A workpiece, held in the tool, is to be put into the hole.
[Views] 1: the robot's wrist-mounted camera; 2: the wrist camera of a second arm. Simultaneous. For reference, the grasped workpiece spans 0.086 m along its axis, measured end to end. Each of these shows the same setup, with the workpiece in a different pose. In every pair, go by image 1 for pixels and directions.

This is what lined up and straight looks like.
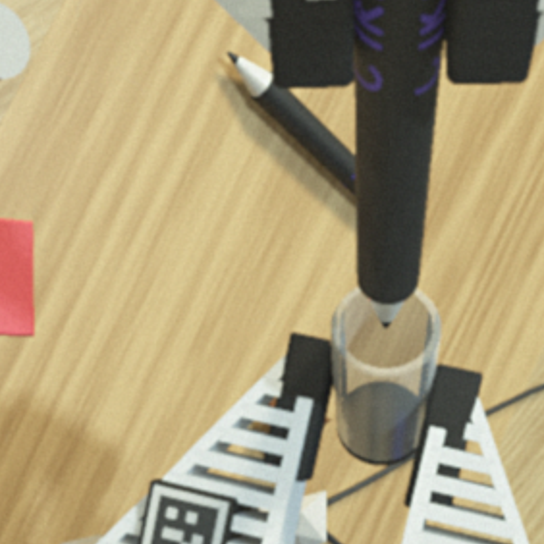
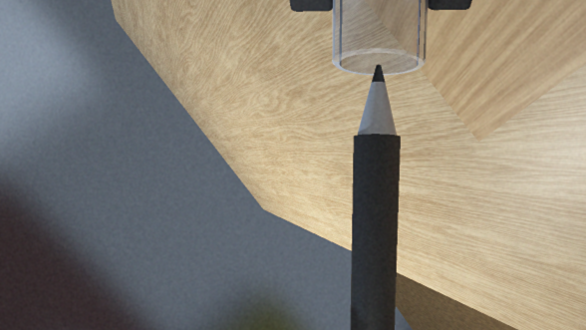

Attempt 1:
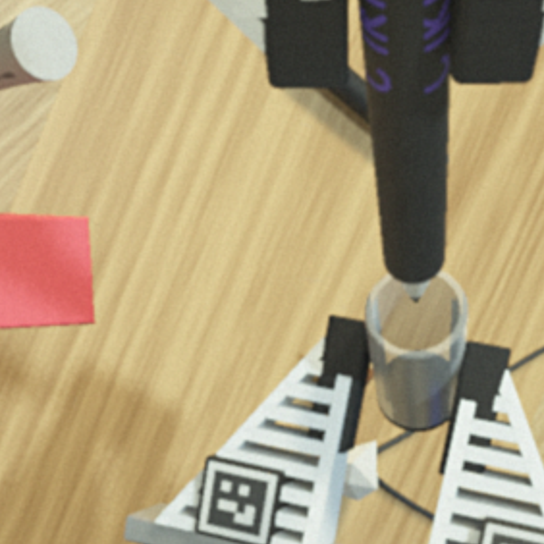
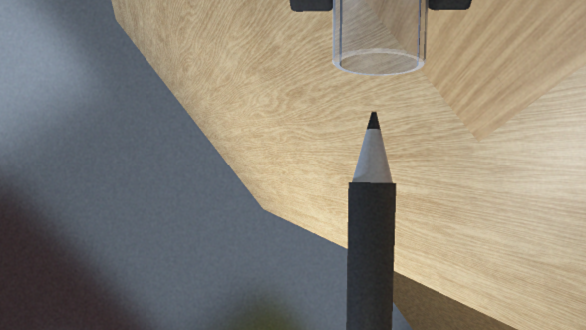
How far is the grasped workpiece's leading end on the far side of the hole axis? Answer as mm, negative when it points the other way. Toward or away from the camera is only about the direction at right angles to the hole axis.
-3.2
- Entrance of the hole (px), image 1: (415, 310)

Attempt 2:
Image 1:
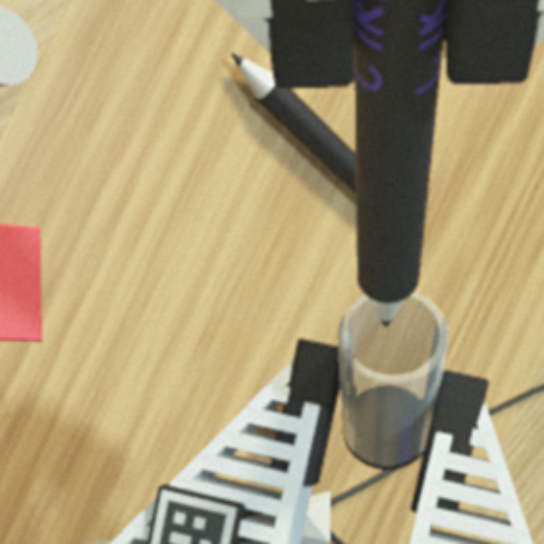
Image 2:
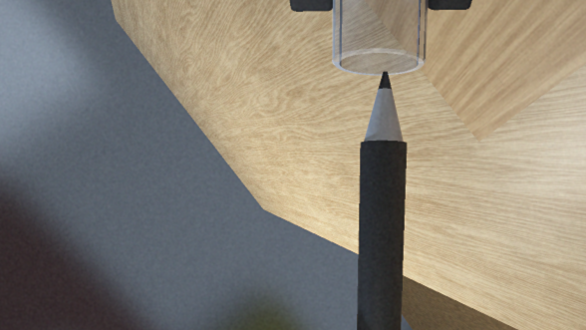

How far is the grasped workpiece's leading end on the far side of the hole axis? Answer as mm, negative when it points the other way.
1.0
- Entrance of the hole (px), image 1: (392, 333)

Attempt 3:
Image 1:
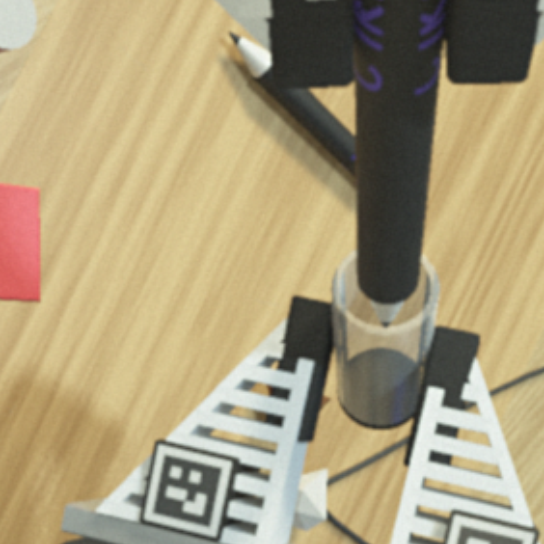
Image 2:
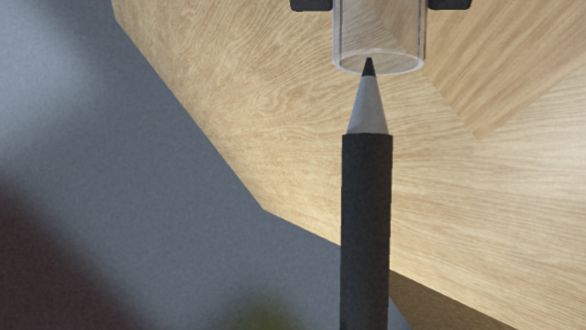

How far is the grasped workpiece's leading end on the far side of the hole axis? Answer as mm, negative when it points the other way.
-8.7
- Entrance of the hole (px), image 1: (385, 286)

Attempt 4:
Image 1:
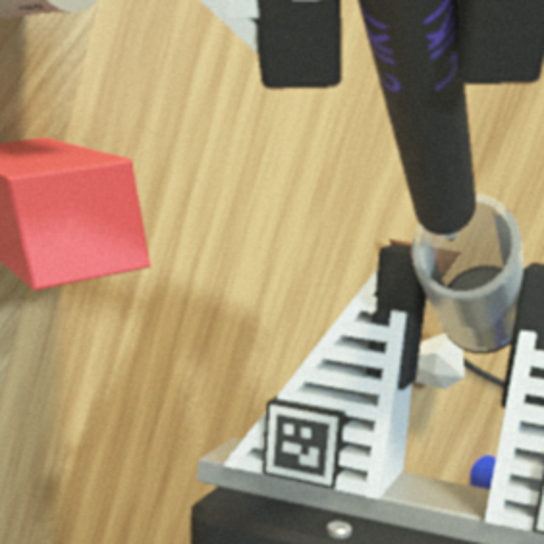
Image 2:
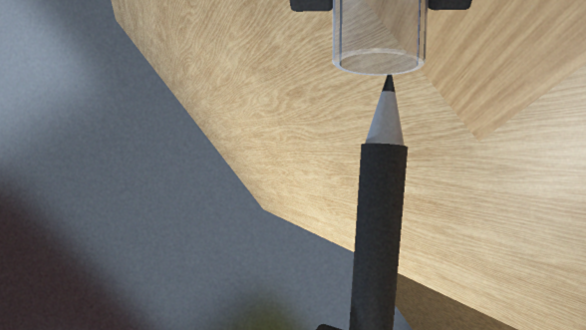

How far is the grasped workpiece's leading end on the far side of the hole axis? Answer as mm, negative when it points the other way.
1.4
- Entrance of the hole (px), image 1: (465, 245)

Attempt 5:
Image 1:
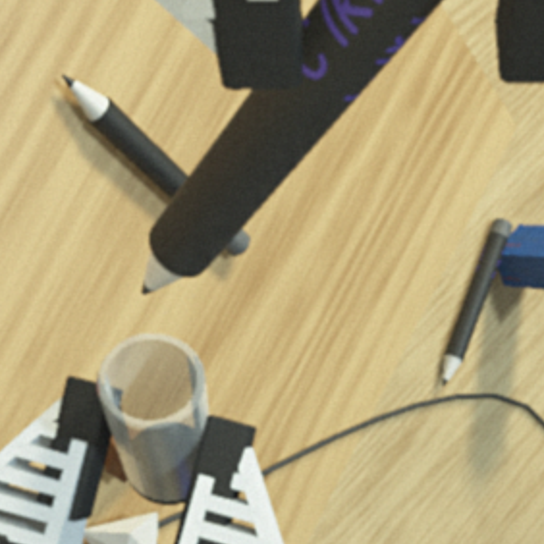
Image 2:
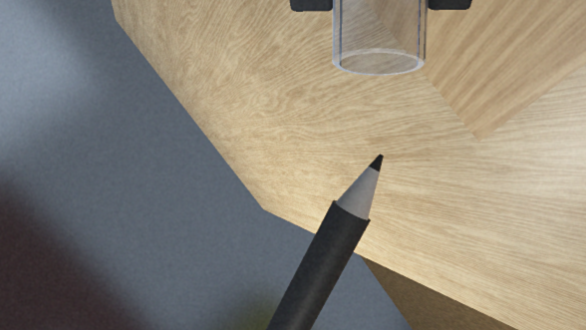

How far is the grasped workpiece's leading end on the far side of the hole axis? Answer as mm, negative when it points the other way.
6.3
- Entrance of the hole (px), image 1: (151, 379)
